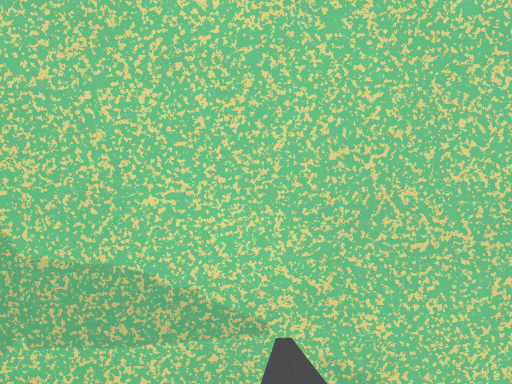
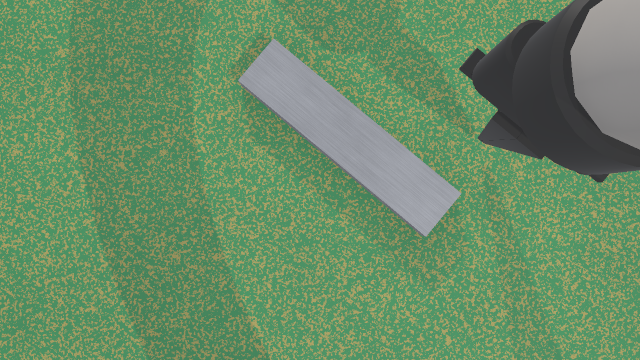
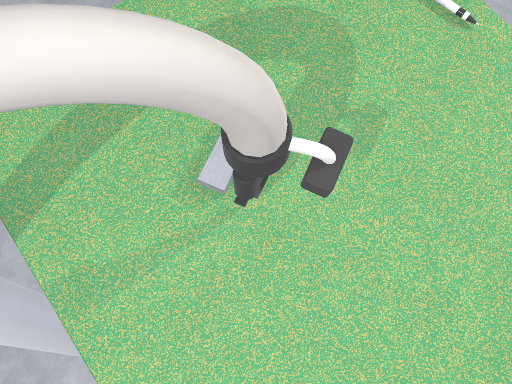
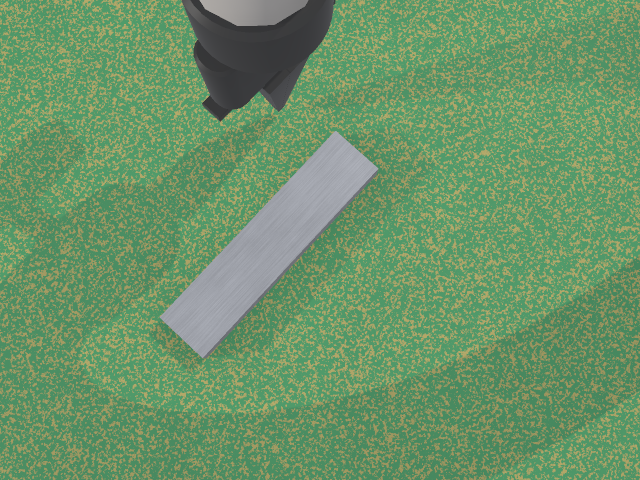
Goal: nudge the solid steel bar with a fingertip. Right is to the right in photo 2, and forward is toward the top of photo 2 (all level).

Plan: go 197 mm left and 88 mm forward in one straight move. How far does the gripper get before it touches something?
About 139 mm
